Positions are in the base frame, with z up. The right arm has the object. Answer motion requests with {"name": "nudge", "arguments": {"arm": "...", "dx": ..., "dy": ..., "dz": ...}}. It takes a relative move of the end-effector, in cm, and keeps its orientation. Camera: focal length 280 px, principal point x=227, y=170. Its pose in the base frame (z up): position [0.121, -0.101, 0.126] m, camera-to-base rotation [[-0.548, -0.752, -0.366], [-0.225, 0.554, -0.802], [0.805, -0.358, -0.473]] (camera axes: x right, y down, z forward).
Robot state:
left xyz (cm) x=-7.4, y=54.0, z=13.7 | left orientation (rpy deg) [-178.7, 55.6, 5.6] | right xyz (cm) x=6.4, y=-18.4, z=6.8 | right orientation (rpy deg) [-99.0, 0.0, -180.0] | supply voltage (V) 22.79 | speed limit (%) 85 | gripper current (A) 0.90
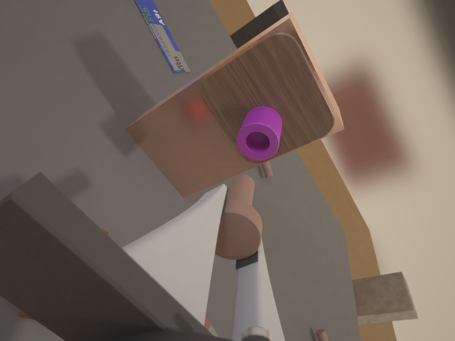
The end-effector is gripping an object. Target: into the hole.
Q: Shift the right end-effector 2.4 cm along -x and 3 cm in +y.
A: {"name": "nudge", "arguments": {"arm": "right", "dx": -2.4, "dy": 3.0, "dz": 0.0}}

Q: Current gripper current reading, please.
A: 0.90 A
